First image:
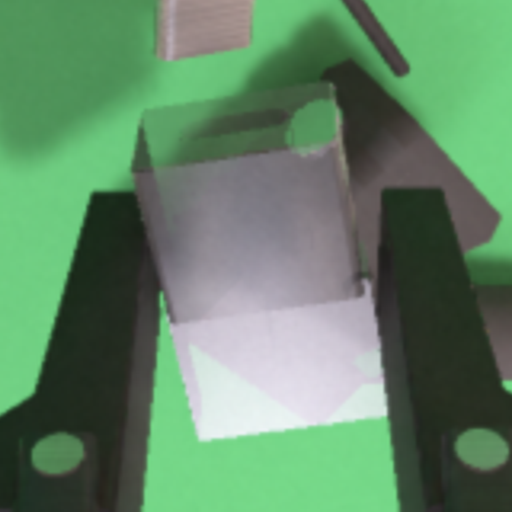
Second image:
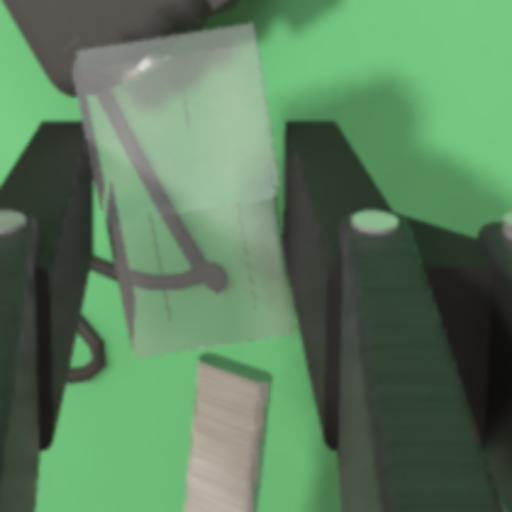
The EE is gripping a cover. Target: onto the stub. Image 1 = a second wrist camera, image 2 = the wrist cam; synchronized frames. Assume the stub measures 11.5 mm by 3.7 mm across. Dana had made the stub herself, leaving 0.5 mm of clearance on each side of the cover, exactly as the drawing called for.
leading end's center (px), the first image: [234, 123]
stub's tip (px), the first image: [202, 46]
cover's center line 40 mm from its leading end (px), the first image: [292, 399]
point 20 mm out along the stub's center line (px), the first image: [193, 194]
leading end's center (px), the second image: [213, 316]
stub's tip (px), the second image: [235, 367]
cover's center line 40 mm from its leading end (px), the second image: [166, 55]
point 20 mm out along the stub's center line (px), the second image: [249, 238]
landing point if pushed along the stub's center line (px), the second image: [207, 371]
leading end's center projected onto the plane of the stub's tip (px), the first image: [239, 56]

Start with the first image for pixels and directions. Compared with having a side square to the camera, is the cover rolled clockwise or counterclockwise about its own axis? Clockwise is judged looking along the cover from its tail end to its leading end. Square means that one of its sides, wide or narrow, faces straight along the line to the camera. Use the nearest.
counterclockwise

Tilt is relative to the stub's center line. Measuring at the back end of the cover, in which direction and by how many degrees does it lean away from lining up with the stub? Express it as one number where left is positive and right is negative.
-15°

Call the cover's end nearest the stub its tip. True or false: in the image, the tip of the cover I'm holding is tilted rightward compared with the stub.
False

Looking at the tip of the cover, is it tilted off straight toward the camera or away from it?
Away

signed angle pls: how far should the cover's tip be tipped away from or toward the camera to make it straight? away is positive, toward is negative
-5°

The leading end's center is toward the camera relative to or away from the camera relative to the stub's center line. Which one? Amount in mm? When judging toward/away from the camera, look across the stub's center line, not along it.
toward, 1.7 mm

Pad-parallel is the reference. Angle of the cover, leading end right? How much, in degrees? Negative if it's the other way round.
-9

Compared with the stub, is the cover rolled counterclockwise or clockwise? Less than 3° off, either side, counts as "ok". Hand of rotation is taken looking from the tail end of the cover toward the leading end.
counterclockwise

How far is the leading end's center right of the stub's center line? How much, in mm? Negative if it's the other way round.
4.1

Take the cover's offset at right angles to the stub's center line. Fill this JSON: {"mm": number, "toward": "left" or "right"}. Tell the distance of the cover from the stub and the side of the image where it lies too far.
{"mm": 4.1, "toward": "right"}
